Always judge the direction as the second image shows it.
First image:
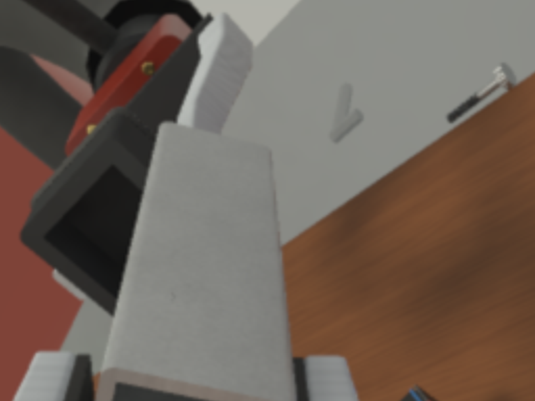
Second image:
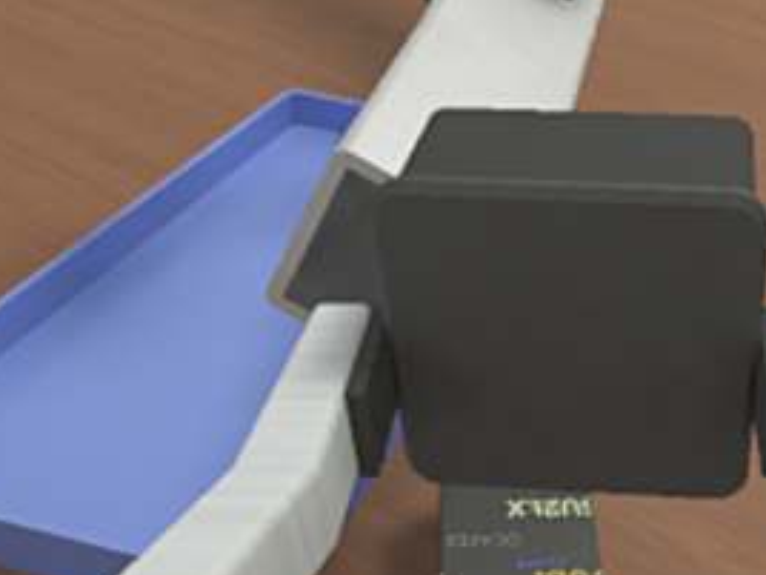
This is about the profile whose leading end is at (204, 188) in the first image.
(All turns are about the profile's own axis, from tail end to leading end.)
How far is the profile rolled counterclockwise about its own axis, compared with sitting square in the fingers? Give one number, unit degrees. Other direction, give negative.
13
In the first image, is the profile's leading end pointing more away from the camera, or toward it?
Away
